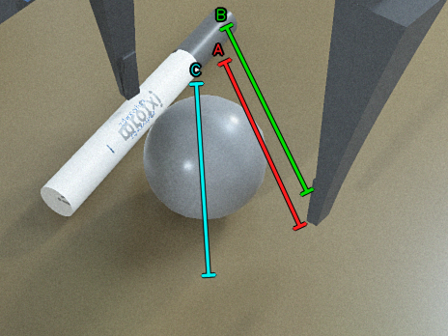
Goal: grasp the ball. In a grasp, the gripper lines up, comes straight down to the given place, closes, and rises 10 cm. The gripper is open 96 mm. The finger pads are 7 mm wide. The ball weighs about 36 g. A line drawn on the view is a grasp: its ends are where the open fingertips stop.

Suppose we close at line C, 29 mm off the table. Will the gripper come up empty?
No.
